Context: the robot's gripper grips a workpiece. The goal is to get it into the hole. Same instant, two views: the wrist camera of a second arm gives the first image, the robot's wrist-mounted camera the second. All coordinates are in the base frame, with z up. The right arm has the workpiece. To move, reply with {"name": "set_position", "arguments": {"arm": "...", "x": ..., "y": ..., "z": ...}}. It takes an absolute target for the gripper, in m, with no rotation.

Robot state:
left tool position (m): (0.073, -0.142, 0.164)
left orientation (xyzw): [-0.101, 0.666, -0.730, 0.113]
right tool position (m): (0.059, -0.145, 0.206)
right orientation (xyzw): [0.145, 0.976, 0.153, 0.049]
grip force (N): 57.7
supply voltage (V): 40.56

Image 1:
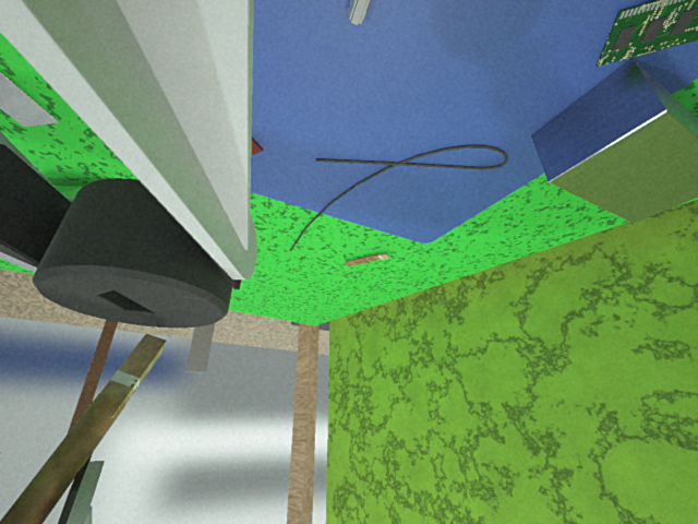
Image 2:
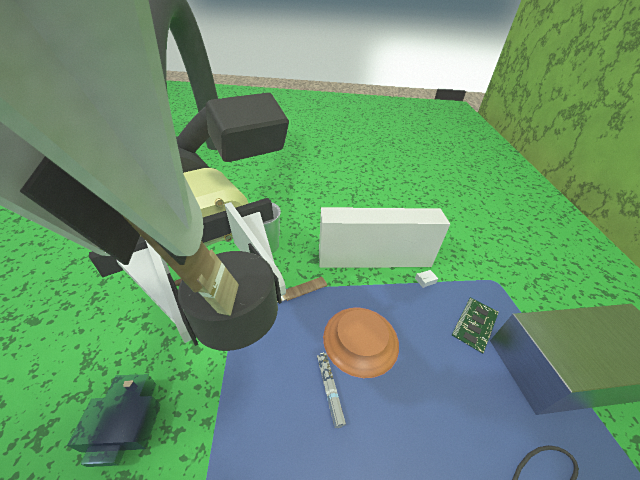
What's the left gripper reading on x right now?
0.073
